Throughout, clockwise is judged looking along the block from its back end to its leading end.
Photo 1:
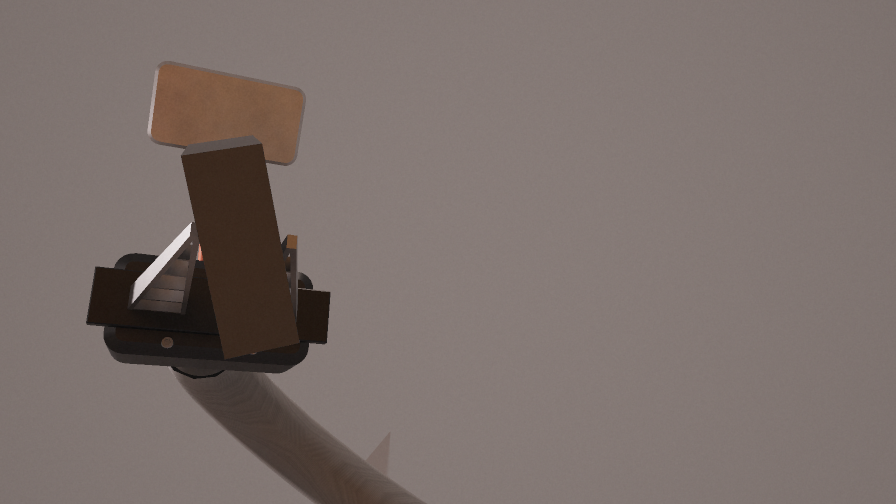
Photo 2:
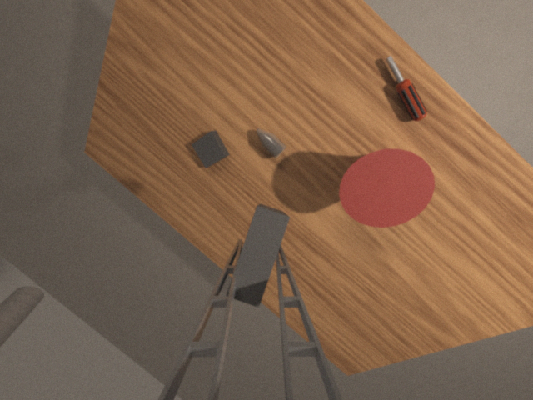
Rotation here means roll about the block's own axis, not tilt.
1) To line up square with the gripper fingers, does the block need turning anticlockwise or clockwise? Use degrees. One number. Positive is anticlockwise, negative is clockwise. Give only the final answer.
19
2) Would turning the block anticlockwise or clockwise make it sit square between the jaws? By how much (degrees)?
Anticlockwise, 19°
